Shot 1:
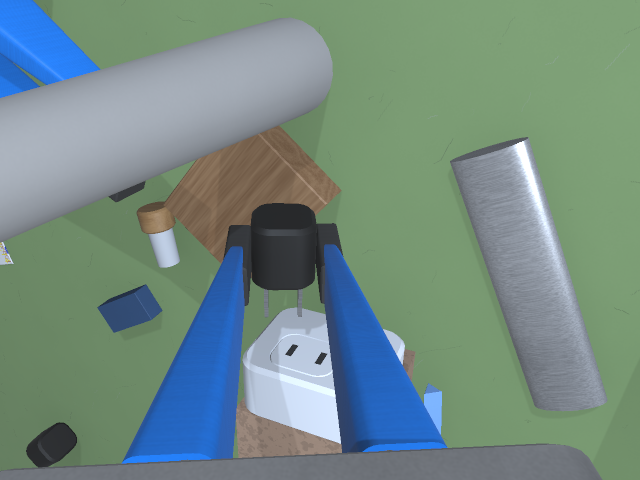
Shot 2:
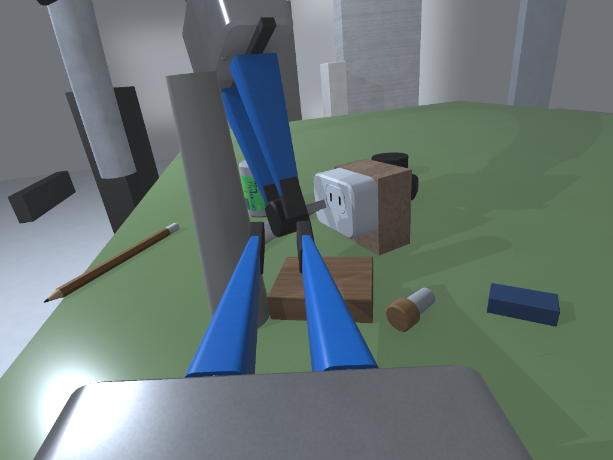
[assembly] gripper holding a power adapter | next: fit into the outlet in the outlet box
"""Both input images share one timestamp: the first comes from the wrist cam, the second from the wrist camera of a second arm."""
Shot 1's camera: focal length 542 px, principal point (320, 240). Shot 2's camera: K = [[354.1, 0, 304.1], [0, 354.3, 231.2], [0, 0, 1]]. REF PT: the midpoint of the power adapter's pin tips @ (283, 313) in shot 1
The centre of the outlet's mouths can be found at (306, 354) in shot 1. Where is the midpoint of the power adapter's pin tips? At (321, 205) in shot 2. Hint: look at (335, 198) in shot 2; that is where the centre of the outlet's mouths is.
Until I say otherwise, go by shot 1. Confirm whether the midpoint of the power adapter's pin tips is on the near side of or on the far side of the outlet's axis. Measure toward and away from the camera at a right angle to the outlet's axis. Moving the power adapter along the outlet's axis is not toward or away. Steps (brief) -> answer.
Shot 1: tip at (283, 313), outlet at (306, 354)
Shot 2: tip at (321, 205), outlet at (335, 198)
Let g be the gap along the axis, d the offset away from shot 1's camera, and s the offset to the right in shot 1
s ≈ -9.2 mm
In shot 1 it looks 15.4 mm out along the axis: 0.78 g + 0.63 d + 0.02 s = 15.4
In shot 2 it looks 1.6 mm across the axis (down is positive): 1.0 d + 0.04 s = 1.6
Solving: g = 18.4 mm, d = 2.0 mm
So: far side
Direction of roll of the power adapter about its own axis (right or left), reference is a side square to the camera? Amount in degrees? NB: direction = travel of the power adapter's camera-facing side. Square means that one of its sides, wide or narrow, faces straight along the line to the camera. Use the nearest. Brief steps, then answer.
Across its tip, its midline runs from (264, 313) to (301, 312)
Square to the camera, that would run from (264, 313) to (301, 313)
So it's rolled about 1° right
So: right, 1°
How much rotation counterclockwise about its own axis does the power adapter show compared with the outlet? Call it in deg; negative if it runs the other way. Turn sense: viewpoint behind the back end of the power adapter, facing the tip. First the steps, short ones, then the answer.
Across its tip, its midline runs from (264, 313) to (301, 312)
Matched to the outlet, that would run from (266, 308) to (299, 317)
So it's rolled about 26° counterclockwise
So: +26
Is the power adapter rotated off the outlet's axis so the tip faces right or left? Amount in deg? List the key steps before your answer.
Tip at (283, 313)
30 mm back along its center line: (283, 243)
If it were straight, that would be at (282, 244)
The difference has a component of 1.0 px right
At about 2.78 px/mm, that's 1.0 / 2.78 = 0.4 mm
Its back end leans asin(0.4 / 30) = 1° that way, so its tip points left
So: left, 1°
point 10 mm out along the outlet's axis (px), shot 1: (306, 333)
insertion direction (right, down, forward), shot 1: [-0.02, 0.89, 0.46]
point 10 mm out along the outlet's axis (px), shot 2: (324, 202)
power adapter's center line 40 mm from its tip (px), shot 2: (273, 219)
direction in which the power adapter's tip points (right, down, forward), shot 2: [0.87, -0.29, 0.40]
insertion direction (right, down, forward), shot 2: [0.87, -0.28, 0.41]
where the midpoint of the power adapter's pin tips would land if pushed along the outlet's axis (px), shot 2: (341, 199)
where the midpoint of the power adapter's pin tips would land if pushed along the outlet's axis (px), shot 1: (283, 351)
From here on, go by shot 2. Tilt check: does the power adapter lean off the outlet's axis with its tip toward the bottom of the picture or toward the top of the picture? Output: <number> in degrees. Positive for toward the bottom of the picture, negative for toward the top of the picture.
-1
